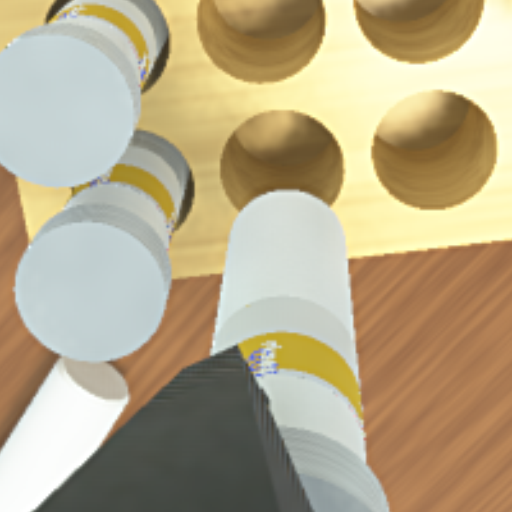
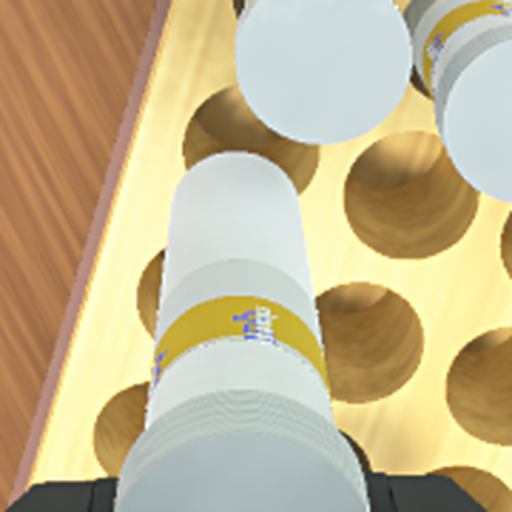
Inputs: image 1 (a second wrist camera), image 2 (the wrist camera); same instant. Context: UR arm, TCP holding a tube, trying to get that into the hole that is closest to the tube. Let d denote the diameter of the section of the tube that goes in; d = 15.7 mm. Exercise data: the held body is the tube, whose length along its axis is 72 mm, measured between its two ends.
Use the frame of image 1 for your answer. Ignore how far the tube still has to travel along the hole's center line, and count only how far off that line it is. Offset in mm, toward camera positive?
-2.2 mm

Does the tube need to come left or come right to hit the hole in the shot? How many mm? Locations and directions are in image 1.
Left, 1.1 mm

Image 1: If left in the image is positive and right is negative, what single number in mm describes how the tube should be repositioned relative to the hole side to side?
+1.1 mm
